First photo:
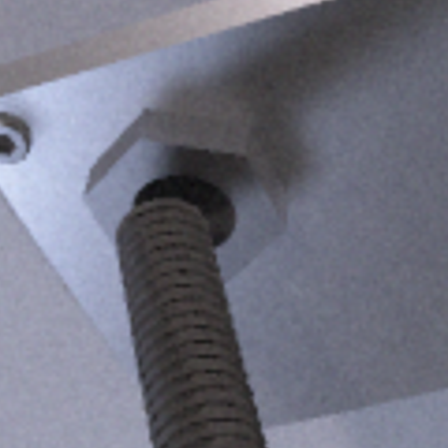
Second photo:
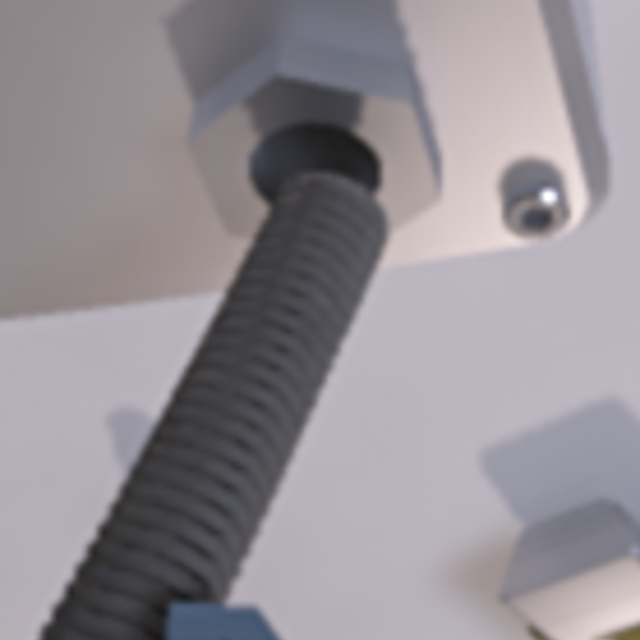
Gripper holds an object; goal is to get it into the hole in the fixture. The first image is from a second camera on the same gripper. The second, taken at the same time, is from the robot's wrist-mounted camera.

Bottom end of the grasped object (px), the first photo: (161, 232)
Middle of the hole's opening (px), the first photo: (184, 215)
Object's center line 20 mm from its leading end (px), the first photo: (203, 421)
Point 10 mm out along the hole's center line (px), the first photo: (170, 301)
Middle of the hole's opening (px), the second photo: (315, 172)
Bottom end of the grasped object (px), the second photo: (333, 216)
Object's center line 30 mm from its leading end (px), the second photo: (155, 578)
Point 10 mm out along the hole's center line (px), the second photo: (305, 282)
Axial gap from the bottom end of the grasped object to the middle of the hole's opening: 3.1 mm
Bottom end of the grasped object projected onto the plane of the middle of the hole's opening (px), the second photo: (335, 184)
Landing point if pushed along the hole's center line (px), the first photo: (166, 207)
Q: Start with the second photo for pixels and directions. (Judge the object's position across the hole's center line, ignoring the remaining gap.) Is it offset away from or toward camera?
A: Away
